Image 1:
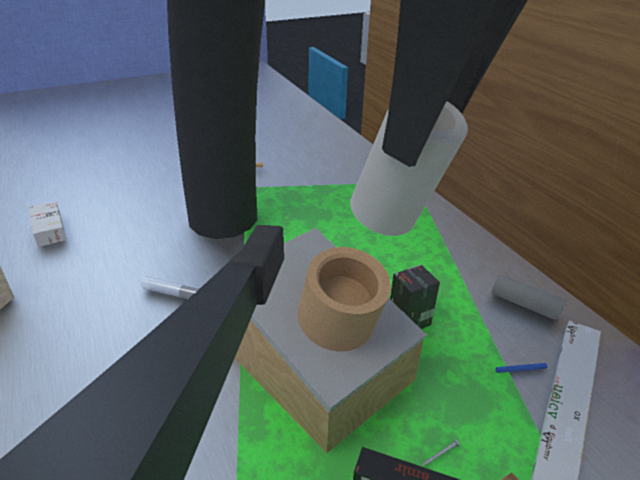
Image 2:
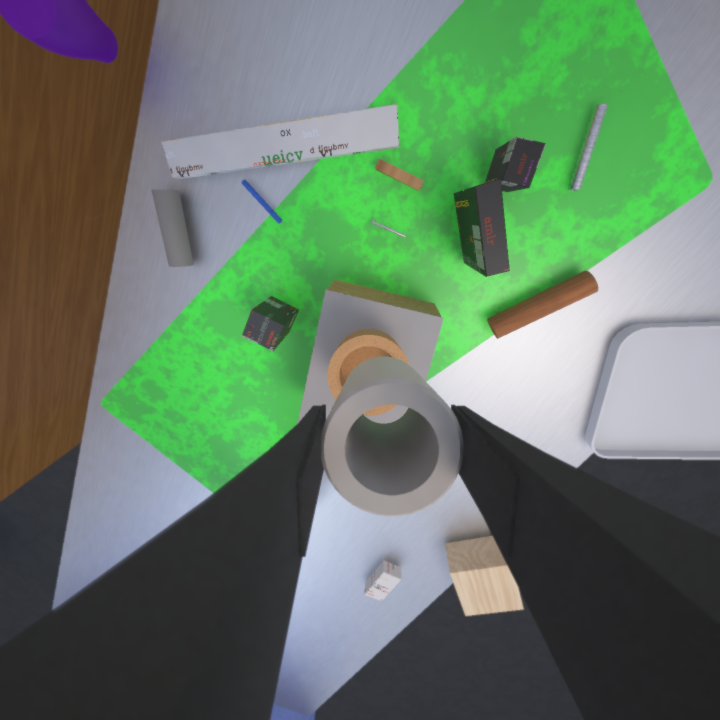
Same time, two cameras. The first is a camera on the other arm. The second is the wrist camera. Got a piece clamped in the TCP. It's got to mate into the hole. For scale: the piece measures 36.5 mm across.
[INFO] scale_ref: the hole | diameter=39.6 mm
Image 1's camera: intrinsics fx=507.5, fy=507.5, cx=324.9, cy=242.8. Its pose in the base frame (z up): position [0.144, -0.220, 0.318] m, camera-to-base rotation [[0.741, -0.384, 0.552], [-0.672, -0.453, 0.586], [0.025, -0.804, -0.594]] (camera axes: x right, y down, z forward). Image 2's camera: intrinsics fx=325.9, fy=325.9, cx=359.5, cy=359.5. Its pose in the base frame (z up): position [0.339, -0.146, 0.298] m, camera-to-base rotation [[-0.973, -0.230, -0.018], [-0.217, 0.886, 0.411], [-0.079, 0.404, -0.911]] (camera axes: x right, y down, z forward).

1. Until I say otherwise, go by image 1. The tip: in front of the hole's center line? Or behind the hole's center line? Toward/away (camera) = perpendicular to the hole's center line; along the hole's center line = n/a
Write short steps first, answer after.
Image 1: tip at [383, 209], hole at [349, 278]
Image 2: tip at [383, 397], hole at [368, 376]
Let g be the gap along the axis, d the offset away from image 1's camera, and s the offset to the right in image 1
s ≈ 5.0 mm
In image 1 it looks 40.4 mm out along the axis: 0.66 g + 0.75 d - 0.01 s = 40.4
In image 2 it looks 6.4 mm across the axis (right is positive): -0.95 d - 0.31 s = 6.4
Solving: g = 70.8 mm, d = -8.4 mm
So: In front
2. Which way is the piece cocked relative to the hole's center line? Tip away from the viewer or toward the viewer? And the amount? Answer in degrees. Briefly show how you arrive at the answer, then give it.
If it were straight, the piece would be seen about 50° from end-on
It's seen about 49° from end-on
Its back end leans 50 - 49 = 1° toward the viewer, so its tip points away from the viewer
So: Away, 1 degree
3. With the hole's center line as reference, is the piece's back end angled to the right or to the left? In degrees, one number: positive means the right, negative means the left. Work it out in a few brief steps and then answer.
Tip at [383, 209]
30 mm back along its center line: [403, 168]
If it were straight, that would be at [399, 165]
The difference has a component of 5.1 px to the right
At about 2.05 px/mm, that's 5.1 / 2.05 = 2.5 mm
Its back end leans asin(2.5 / 30) = 5° that way, so its tip points to the left
So: 5
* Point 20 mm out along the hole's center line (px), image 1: [356, 258]
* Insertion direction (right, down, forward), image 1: [-0.18, 0.67, 0.71]
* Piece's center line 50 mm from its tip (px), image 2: [389, 434]
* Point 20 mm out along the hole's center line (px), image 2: [368, 384]
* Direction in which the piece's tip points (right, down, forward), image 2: [0.04, -0.10, 0.99]
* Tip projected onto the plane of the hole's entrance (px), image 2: [378, 365]
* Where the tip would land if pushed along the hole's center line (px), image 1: [353, 290]
